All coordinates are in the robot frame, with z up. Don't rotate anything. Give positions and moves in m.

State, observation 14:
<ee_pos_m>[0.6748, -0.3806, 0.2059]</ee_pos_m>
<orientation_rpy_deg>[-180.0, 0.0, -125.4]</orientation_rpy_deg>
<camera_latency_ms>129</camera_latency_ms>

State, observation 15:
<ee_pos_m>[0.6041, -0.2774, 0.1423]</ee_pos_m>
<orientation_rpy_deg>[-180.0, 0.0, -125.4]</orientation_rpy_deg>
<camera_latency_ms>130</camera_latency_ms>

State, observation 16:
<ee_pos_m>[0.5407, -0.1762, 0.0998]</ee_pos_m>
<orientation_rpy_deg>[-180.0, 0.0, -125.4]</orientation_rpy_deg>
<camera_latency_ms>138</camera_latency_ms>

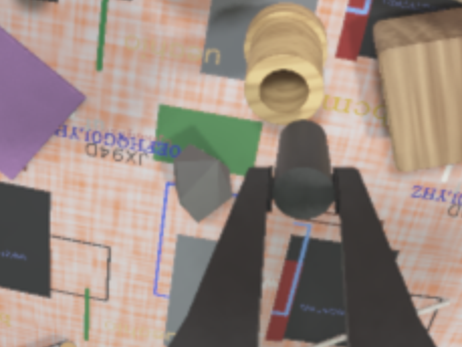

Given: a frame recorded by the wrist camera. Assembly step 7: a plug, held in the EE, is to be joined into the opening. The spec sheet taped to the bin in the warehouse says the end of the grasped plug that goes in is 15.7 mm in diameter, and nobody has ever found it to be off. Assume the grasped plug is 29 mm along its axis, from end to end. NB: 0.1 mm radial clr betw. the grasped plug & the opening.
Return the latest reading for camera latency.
138 ms

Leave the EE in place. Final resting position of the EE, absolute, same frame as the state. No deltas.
[0.5407, -0.1762, 0.0998]

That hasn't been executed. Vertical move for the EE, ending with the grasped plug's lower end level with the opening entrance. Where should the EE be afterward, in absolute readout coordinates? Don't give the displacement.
[0.5407, -0.1762, 0.0815]
